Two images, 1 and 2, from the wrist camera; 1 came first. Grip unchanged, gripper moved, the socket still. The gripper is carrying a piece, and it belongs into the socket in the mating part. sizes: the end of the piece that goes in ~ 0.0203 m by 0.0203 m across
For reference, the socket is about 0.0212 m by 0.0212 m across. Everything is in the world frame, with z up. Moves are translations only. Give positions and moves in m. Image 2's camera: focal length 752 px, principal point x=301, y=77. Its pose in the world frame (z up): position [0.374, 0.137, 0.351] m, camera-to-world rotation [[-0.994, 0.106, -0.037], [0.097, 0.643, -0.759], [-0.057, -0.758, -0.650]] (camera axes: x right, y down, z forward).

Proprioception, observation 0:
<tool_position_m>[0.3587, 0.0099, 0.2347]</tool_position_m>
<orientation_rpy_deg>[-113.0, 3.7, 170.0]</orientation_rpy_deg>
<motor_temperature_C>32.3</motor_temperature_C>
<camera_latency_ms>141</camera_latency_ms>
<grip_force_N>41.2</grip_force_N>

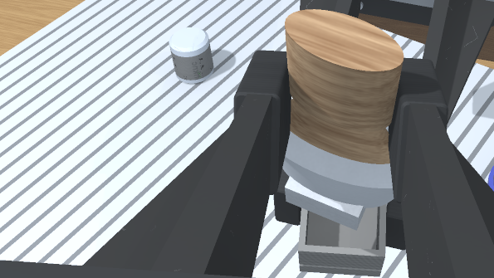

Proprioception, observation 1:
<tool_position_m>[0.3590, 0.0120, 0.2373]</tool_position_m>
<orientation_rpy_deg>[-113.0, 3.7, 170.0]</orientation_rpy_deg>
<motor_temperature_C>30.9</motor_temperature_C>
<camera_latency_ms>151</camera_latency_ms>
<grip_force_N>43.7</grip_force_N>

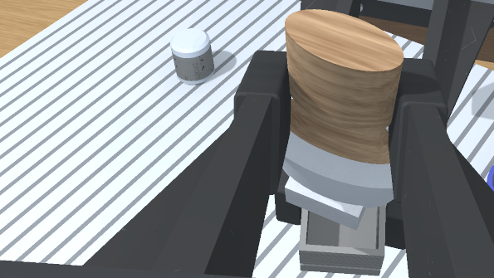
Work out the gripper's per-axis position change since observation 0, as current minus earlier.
[0.0003, 0.0021, 0.0026]
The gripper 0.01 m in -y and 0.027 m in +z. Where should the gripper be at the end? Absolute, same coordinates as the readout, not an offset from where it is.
[0.3590, 0.0020, 0.2643]
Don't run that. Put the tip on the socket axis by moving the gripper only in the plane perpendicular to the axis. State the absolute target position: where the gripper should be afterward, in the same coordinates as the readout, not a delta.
[0.3562, 0.0125, 0.2371]
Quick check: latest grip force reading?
43.7 N
